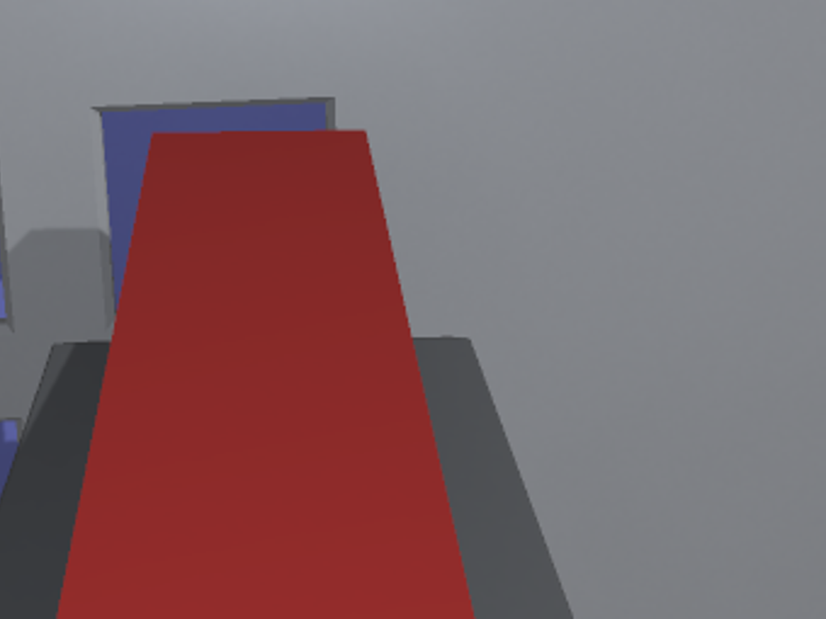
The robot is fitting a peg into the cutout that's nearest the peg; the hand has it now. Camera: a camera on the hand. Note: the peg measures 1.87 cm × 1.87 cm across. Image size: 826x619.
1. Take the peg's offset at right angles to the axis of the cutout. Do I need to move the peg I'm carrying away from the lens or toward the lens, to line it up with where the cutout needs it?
I need to move it away from the lens.

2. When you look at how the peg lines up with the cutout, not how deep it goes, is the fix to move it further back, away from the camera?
Yes

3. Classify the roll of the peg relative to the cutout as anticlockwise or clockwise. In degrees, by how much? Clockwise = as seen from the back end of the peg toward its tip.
clockwise, 2 degrees

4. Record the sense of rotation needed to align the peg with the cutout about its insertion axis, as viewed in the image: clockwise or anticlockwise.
anticlockwise

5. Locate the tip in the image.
(260, 230)

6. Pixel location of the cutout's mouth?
(218, 216)

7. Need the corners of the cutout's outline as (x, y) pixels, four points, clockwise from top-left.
(99, 115), (326, 105), (332, 313), (114, 322)

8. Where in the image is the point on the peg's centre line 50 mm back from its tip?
(264, 566)

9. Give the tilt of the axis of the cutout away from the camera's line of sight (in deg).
22 degrees

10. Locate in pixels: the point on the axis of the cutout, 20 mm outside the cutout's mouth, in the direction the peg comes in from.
(213, 307)

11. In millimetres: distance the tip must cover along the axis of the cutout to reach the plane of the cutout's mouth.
9.6 mm

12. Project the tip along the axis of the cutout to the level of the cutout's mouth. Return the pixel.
(259, 191)
